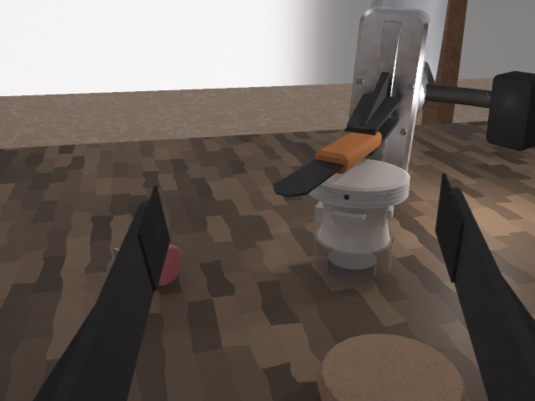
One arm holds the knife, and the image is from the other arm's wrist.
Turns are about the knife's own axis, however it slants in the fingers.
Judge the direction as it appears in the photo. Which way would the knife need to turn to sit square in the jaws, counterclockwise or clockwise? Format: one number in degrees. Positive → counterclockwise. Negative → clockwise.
0.4

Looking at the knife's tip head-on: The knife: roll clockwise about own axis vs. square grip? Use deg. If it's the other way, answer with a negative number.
0.4
